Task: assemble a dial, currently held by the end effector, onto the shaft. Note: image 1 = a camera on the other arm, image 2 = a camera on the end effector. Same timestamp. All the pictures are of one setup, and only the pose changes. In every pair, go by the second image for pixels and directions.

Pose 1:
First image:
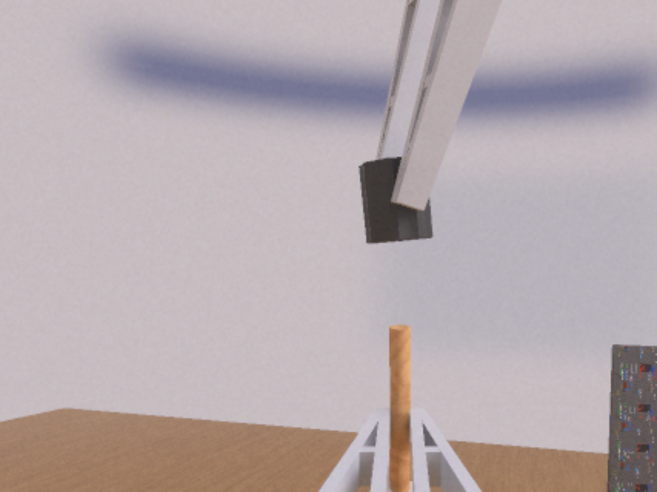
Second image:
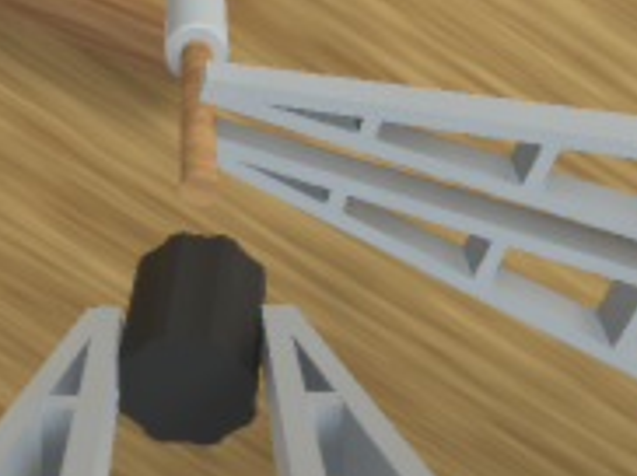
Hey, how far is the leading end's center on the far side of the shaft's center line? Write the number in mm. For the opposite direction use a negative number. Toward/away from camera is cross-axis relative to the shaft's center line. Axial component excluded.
0.1
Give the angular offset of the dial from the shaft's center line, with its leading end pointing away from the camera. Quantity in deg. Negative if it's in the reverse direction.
-4
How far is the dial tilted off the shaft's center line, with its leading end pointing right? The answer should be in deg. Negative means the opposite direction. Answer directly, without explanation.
6
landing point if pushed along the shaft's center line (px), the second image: (199,190)

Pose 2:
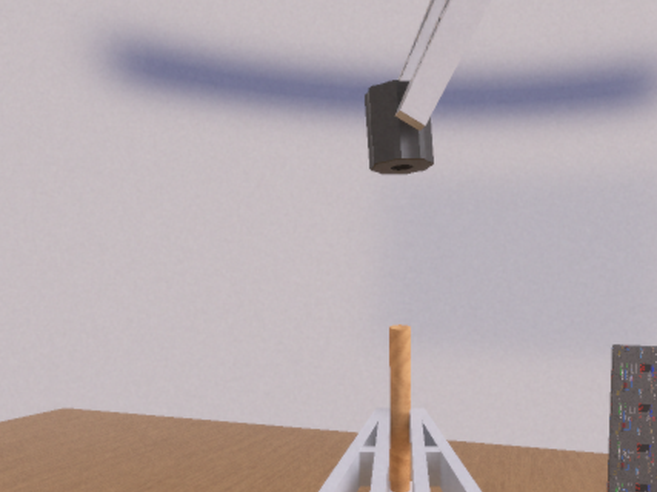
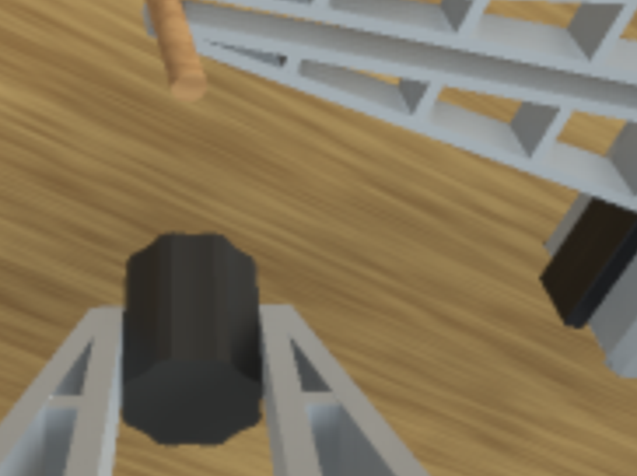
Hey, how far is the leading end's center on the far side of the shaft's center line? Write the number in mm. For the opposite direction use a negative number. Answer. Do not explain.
-4.8
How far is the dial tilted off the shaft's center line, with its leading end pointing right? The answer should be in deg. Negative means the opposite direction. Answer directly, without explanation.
11
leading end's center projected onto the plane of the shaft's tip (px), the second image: (138,77)

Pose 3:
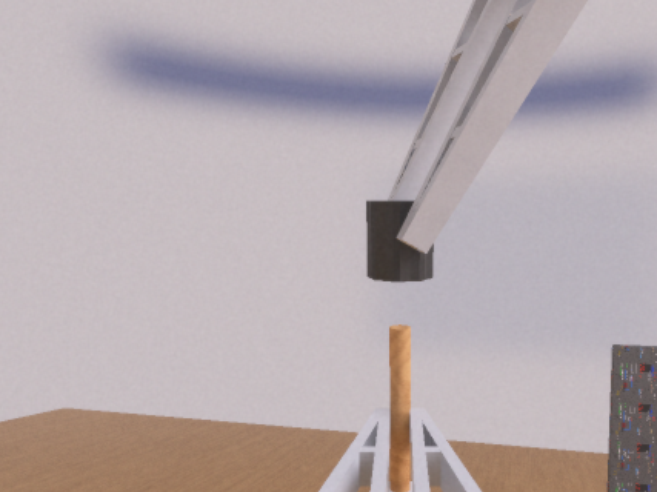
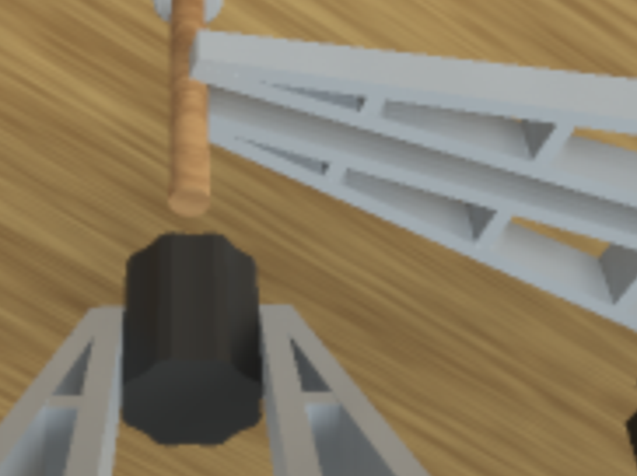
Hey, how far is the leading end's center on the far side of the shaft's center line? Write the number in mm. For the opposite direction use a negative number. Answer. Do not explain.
0.0
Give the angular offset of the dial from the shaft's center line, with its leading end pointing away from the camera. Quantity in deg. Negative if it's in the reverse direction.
0
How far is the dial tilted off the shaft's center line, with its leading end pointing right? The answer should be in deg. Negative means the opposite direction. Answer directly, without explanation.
0
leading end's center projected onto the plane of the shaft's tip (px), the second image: (190,201)

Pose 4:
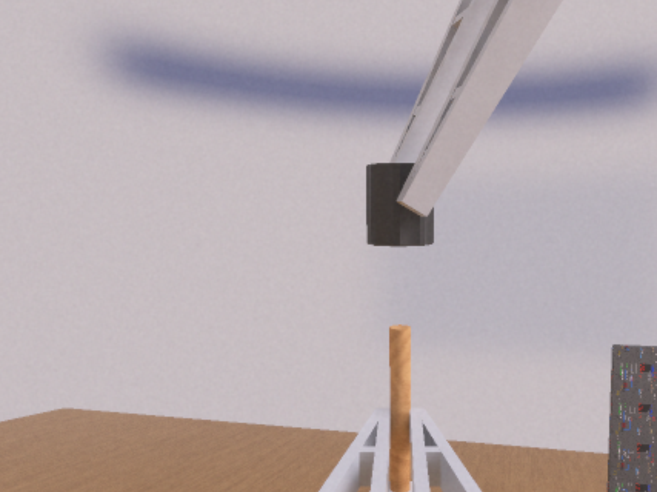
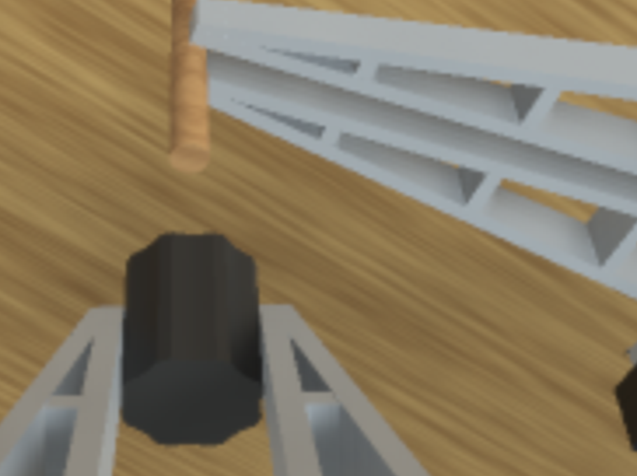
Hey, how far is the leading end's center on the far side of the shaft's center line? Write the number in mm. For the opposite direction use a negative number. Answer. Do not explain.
0.0
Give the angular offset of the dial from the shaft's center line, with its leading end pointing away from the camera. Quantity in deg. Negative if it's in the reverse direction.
0
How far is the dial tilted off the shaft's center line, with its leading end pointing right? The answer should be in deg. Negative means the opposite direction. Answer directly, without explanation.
0
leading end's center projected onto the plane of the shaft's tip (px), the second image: (189,158)
